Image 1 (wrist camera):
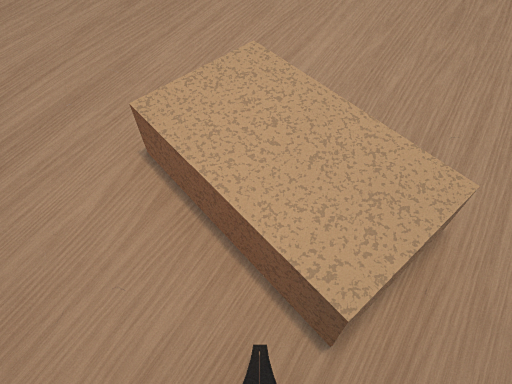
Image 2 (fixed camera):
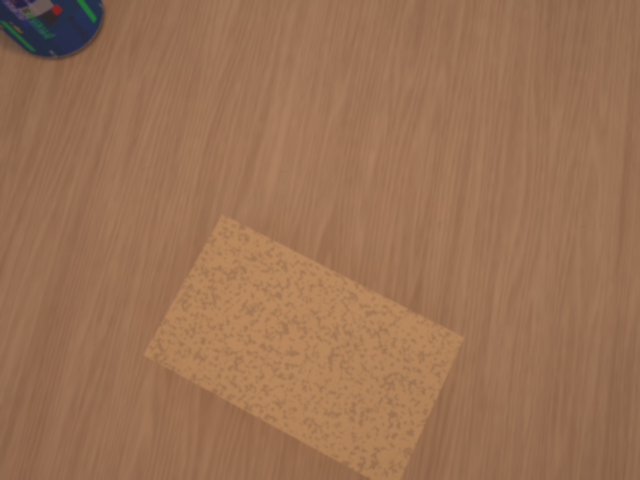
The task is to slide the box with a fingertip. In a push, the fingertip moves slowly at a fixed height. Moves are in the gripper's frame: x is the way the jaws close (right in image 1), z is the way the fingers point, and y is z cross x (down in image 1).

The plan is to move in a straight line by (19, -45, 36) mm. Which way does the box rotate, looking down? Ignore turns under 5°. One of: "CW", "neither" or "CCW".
CCW

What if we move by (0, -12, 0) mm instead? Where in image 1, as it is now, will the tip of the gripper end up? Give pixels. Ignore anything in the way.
(260, 333)

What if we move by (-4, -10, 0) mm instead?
(251, 338)
